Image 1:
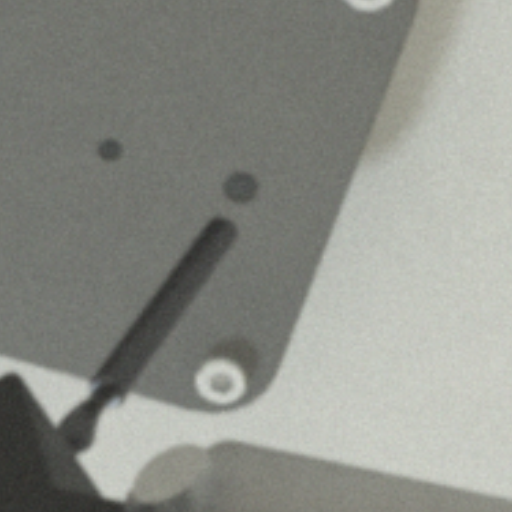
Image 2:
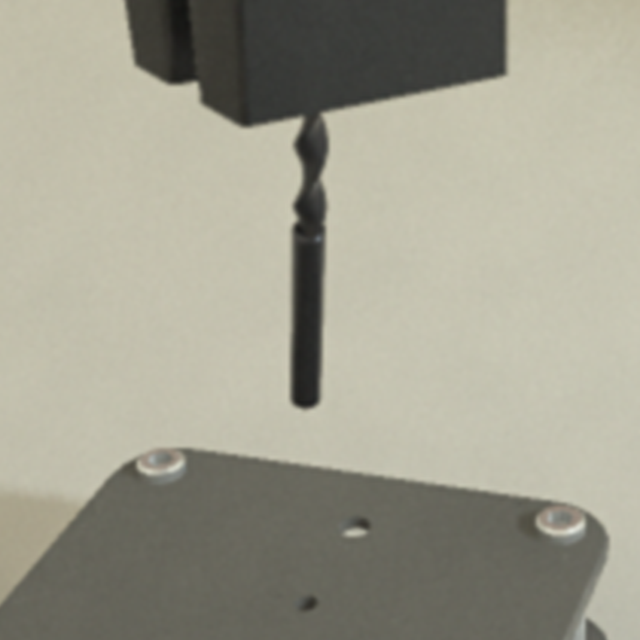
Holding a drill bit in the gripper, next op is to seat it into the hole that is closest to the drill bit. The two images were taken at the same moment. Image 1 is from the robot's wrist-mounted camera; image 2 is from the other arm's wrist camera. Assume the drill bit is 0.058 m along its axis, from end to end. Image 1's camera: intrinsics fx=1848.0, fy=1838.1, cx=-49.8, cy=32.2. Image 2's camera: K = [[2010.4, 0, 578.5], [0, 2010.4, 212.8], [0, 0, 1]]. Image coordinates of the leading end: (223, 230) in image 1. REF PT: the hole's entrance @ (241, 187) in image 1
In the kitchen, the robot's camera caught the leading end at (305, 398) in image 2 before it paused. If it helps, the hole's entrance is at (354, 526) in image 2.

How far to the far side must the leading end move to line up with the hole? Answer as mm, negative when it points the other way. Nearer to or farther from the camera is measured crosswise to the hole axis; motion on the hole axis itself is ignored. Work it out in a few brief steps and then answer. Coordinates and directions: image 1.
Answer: Image 1: leading end at (223, 230), hole at (241, 187)
Image 2: leading end at (305, 398), hole at (354, 526)
Let g be the gap along the axis, d the offset away from image 1's camera, and s the offset to the right in image 1
s ≈ -1.8 mm
In image 1 it looks 3.8 mm out along the axis: 0.43 g + 0.9 d + 0.01 s = 3.8
In image 2 it looks 13.2 mm out along the axis: 0.82 g - 0.03 d + 0.57 s = 13.2
Solving: g = 17.2 mm, d = -4.0 mm
=> +4.0
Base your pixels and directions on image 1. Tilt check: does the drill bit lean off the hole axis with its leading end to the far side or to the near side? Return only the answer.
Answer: Near side
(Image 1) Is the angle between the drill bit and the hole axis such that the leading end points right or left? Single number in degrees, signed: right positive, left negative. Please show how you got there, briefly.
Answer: Leading end at (223, 230)
30 mm back along its center line: (84, 422)
If it were straight, that would be at (230, 408)
The difference has a component of 148.0 px left
At about 13.0 px/mm, that's 148.0 / 13.0 = 11.4 mm
Its back end leans asin(11.4 / 30) = 22° that way, so its leading end points right
=> +22
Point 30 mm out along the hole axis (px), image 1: (250, 339)
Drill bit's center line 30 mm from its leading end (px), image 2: (309, 199)
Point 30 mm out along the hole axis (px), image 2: (337, 275)
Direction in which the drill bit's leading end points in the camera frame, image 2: [-0.11, 0.67, 0.74]
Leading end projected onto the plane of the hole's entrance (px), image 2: (316, 538)
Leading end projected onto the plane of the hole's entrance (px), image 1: (220, 152)
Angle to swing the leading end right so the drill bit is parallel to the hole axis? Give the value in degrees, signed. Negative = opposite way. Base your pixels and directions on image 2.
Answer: +4
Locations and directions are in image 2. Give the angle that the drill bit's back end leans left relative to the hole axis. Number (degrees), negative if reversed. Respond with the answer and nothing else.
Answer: -4
